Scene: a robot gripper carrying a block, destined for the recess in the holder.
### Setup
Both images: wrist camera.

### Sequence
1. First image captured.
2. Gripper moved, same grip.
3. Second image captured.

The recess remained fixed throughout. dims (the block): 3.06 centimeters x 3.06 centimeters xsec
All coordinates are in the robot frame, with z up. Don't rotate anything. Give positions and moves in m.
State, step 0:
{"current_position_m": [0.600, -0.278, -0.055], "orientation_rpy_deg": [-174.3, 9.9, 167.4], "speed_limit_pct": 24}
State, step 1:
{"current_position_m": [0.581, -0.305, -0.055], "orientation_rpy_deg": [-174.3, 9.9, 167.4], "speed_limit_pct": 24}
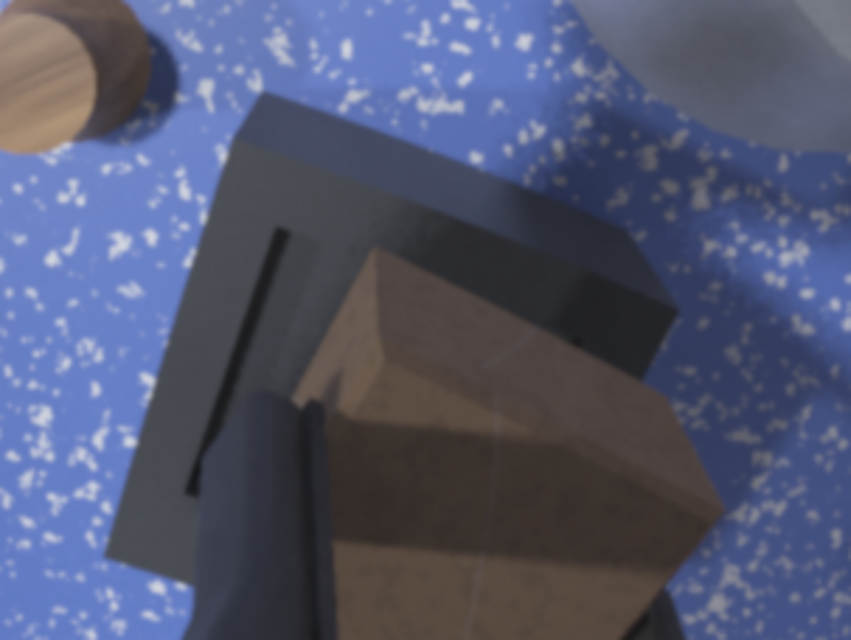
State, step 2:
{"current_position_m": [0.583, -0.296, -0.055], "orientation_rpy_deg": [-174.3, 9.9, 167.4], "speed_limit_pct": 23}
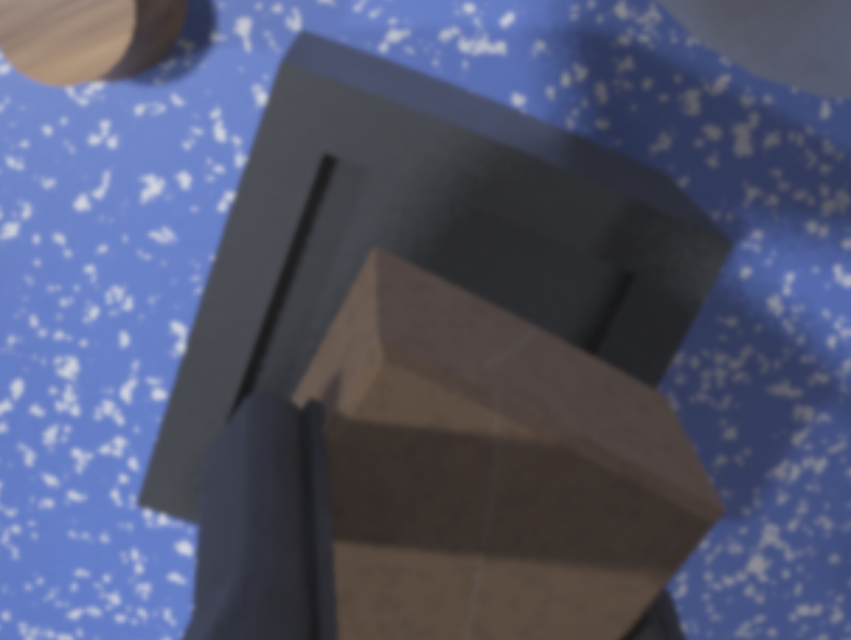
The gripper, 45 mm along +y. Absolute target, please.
[0.583, -0.251, -0.055]

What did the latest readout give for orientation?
[-174.3, 9.9, 167.4]

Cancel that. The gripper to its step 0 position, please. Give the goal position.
[0.600, -0.278, -0.055]
